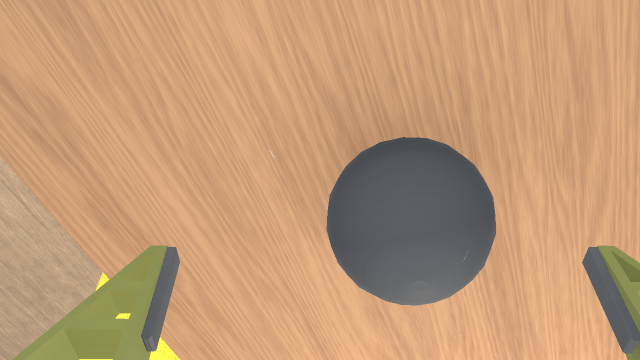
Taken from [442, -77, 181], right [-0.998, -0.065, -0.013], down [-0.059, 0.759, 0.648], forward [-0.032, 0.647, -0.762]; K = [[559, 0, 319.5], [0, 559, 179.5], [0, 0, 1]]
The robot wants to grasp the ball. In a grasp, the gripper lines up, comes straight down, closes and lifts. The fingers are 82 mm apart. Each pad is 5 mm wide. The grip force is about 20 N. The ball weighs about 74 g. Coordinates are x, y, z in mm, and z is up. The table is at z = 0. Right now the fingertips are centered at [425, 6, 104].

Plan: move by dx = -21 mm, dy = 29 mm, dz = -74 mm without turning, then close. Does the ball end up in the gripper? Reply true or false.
false

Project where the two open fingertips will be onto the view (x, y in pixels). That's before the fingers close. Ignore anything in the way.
[293, 152] and [537, 151]

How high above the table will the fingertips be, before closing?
30 mm

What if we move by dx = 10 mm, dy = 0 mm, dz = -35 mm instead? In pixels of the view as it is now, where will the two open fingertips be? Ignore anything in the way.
[166, 146] and [495, 145]

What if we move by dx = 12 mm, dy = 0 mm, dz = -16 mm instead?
[139, 199] and [506, 199]

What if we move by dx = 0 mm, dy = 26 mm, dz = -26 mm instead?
[208, 244] and [514, 244]

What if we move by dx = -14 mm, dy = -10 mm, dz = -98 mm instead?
[279, 12] and [532, 10]
